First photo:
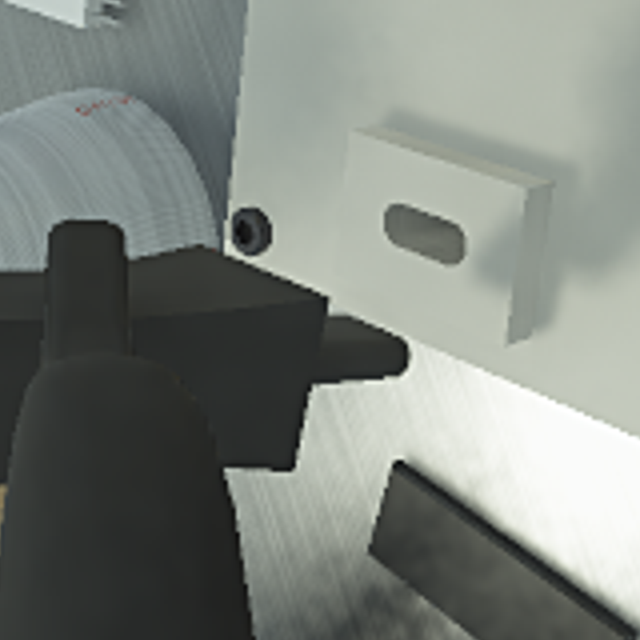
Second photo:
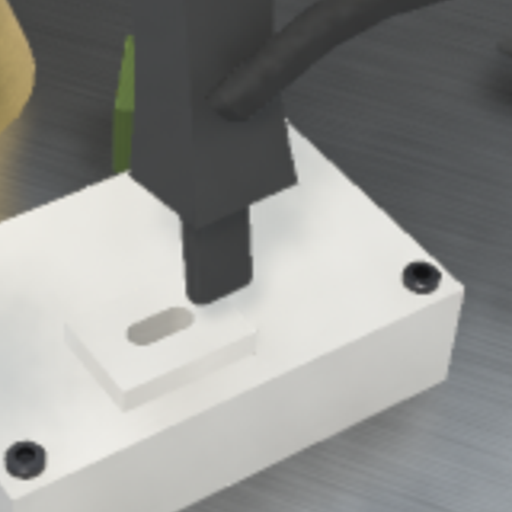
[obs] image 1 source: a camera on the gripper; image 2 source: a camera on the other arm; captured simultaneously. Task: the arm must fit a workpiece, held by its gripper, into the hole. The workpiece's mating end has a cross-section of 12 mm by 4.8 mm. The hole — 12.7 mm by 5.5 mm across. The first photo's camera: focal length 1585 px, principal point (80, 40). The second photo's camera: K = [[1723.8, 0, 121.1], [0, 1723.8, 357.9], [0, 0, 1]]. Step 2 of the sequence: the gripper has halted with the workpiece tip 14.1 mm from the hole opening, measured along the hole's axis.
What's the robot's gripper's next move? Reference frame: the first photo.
Tilt the workpiece's back end 8° down in the image and 4° farther from the camera, pivoting on its tip. Shift the workpiece 10.6 mm up in the image. Then push it straight in.
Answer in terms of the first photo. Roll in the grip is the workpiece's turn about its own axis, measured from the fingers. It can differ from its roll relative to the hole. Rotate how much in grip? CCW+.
-9°
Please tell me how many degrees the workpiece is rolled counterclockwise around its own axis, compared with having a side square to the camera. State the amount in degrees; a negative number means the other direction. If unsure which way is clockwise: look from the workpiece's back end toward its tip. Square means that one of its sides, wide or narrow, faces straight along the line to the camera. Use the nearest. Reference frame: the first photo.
-22
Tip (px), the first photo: (371, 345)
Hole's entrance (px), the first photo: (423, 234)
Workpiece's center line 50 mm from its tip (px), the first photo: (31, 368)
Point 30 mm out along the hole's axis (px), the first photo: (248, 277)
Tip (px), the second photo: (219, 288)
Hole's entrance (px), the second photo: (160, 325)
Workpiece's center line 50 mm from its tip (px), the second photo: (201, 8)
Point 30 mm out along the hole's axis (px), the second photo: (163, 191)
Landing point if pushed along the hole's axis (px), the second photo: (216, 348)
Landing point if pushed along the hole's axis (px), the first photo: (448, 321)
